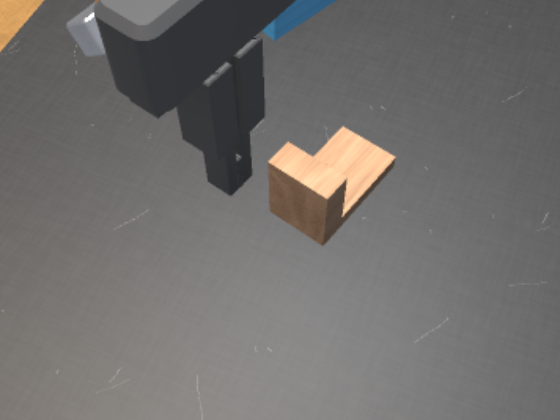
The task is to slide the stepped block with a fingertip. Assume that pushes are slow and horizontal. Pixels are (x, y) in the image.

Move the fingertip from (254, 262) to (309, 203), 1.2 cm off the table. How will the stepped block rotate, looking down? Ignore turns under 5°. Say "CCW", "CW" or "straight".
straight
